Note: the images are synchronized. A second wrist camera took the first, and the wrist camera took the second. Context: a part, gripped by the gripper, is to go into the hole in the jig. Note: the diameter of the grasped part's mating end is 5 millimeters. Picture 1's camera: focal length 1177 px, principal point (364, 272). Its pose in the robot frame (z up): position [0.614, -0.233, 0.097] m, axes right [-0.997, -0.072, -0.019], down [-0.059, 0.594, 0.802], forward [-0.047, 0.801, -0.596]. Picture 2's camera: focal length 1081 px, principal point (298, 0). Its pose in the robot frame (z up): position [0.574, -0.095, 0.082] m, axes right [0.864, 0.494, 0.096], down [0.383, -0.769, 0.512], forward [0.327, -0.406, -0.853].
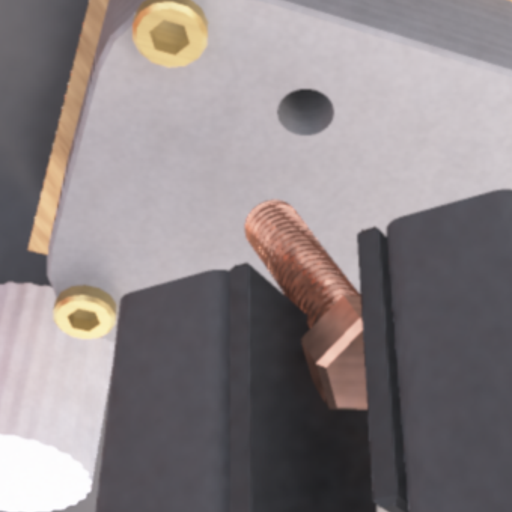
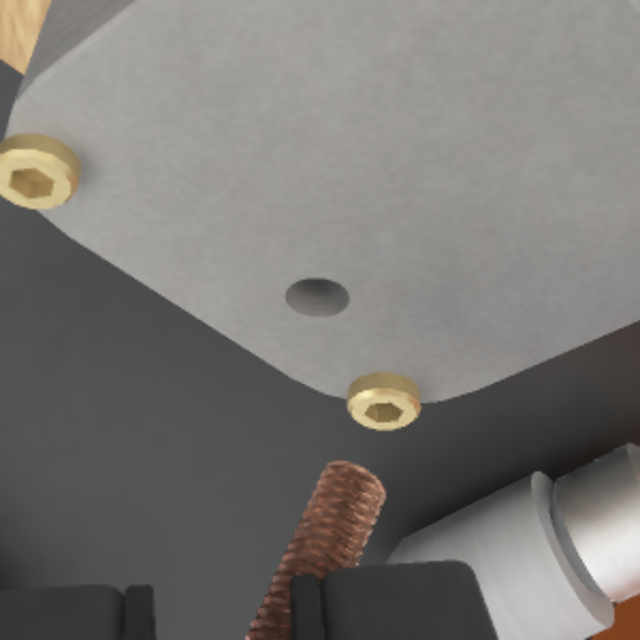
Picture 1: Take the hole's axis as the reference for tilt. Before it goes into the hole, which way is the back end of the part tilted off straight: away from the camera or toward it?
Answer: The back end is tilted 11° toward the camera.
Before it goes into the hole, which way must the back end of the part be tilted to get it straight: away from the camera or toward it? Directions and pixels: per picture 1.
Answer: The back end must be tilted 11° away from the camera.
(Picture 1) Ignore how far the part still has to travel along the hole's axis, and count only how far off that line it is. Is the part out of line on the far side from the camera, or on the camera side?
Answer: On the far side from the camera, 1.0 mm.
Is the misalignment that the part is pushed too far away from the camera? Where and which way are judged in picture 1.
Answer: Yes
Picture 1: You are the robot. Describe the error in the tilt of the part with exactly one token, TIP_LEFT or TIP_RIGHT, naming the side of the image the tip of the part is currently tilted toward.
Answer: TIP_LEFT
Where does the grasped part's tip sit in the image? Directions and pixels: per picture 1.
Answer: (270, 223)
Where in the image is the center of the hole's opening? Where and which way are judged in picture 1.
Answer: (305, 112)
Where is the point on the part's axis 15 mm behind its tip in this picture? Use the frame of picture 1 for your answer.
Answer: (334, 312)
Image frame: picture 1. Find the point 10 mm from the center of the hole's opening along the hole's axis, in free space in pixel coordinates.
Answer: (307, 176)
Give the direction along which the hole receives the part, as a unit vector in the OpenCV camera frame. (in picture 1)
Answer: [-0.05, -0.68, 0.74]
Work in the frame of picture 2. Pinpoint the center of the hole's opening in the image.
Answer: (317, 297)
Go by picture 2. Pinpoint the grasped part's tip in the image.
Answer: (355, 480)
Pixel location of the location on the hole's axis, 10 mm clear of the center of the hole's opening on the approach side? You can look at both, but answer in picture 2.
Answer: (312, 406)
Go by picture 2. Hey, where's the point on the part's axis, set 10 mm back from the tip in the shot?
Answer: (298, 610)
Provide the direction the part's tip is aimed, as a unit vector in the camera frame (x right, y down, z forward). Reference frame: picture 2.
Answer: [0.43, -0.56, 0.71]
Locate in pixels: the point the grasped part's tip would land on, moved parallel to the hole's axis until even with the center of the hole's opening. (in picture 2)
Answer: (357, 304)
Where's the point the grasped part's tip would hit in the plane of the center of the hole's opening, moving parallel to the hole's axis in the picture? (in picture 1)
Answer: (271, 121)
